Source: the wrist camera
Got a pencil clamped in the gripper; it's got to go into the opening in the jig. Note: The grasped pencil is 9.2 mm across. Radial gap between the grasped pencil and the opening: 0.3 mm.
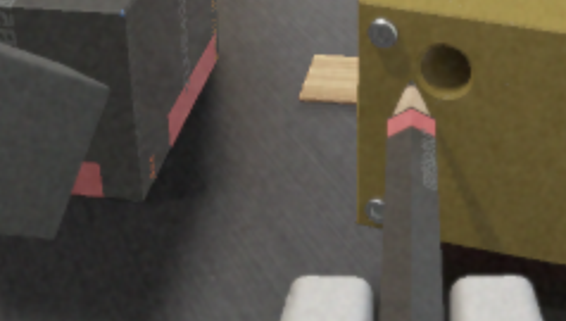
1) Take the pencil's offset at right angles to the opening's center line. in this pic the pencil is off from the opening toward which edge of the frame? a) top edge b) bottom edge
b
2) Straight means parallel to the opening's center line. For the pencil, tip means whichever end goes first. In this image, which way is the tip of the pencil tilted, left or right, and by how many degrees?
Left, 17 degrees
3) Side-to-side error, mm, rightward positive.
-5.8 mm
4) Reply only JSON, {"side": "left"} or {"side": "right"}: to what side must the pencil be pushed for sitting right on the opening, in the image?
{"side": "right"}
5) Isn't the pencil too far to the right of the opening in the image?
No
